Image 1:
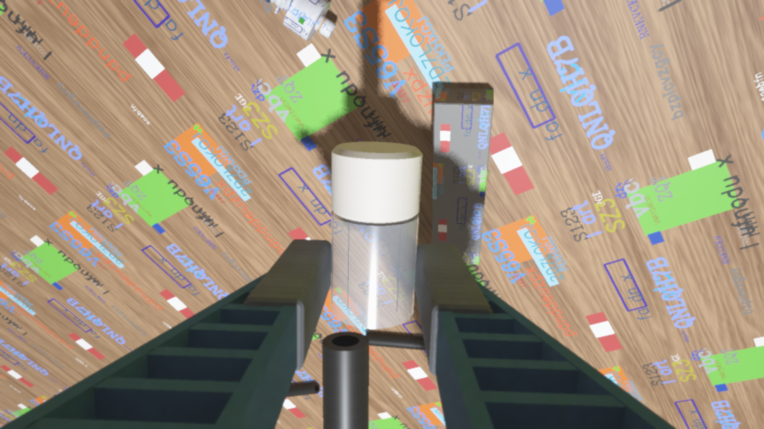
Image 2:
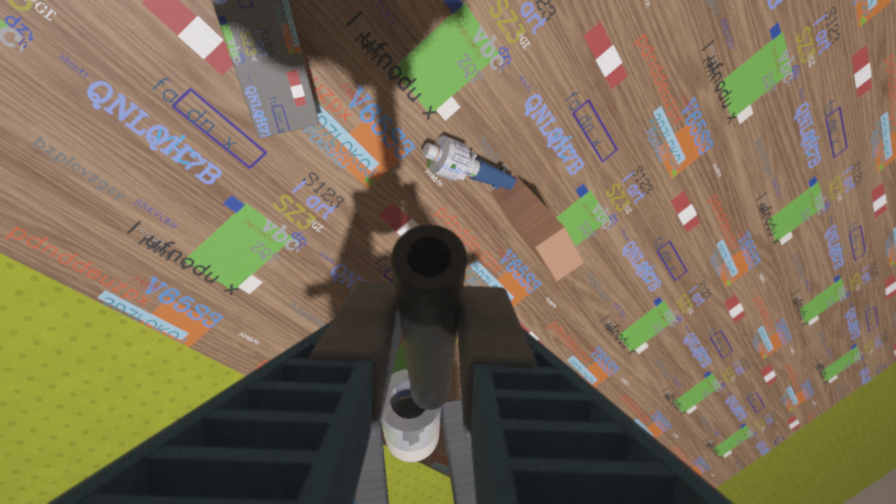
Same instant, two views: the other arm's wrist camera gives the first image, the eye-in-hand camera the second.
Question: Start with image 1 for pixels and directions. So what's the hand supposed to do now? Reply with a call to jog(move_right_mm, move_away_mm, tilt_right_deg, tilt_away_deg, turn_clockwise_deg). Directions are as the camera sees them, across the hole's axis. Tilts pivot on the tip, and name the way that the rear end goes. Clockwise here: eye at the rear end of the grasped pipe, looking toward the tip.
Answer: jog(6.5, 0.8, -1, 7, 0)
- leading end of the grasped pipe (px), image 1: (345, 340)
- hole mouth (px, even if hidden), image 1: (372, 307)
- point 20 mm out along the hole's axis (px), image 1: (370, 377)
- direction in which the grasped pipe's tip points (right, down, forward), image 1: [0.01, -0.99, -0.15]
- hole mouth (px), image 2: (409, 399)
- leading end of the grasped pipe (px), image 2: (430, 390)
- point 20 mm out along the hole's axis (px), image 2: (407, 376)
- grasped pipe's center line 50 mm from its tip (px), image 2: (429, 341)
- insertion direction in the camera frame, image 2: [-0.03, 0.55, 0.83]
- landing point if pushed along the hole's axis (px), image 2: (430, 400)
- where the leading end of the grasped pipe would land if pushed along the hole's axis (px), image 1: (346, 309)
